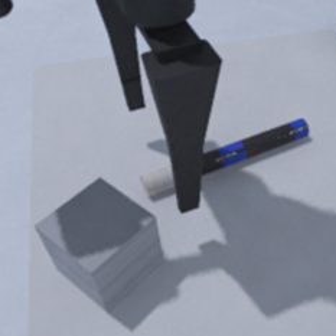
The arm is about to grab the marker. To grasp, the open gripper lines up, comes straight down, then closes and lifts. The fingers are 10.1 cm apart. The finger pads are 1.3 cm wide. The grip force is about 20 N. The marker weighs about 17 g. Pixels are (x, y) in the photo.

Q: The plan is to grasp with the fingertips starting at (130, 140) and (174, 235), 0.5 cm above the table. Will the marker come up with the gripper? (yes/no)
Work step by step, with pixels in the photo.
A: Way in: clear.
The fingers overlap it by 1.1 cm from their tips.
Width at the pads: 1.5 cm
Once gripped, the pads press on it head-on.
Weight: about 17 g
Center of mass: (228, 155), 6.5 cm horizontally from the middle of where it's gripped
The pads can hold that.
Answer: yes
